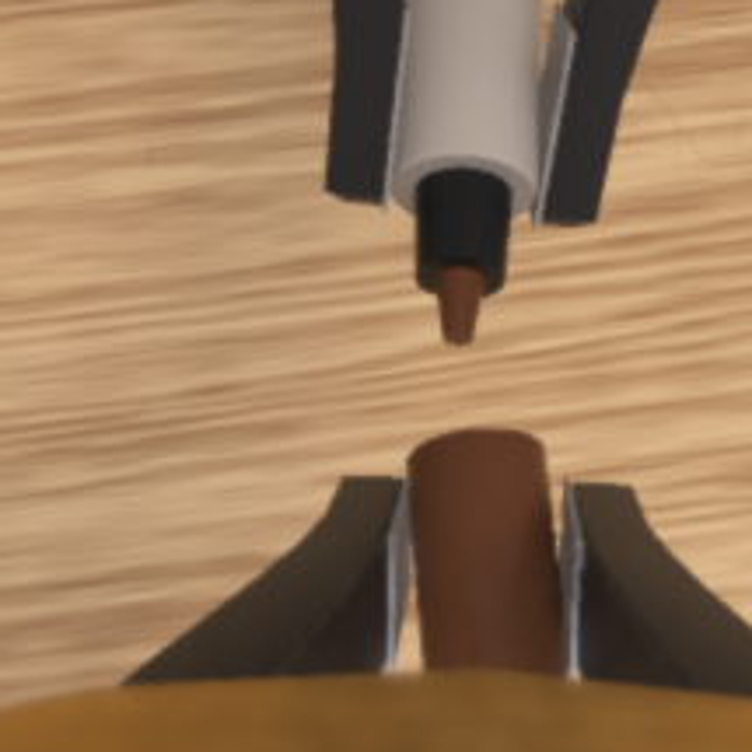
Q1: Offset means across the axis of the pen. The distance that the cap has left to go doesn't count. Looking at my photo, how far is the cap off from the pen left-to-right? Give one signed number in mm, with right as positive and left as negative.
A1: +3 mm
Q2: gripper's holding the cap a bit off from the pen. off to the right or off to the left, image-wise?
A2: to the right
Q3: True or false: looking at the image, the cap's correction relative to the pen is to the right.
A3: False
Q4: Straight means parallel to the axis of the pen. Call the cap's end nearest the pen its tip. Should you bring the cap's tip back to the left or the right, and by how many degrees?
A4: The right, 7°
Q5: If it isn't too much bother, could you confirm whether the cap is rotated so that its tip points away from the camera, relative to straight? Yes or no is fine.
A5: Yes
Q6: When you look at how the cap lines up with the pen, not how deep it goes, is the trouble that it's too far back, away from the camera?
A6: No
